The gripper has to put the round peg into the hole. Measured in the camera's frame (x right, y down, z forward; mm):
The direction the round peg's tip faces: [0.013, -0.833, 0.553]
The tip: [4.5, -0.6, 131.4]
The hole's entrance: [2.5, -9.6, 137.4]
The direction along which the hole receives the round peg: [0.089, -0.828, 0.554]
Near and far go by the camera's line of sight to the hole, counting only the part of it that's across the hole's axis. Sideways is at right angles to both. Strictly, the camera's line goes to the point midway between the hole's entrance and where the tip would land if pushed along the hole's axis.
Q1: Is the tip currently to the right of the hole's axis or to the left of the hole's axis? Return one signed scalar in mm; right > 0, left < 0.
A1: 3
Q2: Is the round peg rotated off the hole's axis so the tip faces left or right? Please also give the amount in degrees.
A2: left, 4 deg
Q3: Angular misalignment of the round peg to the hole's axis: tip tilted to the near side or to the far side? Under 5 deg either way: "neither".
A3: neither
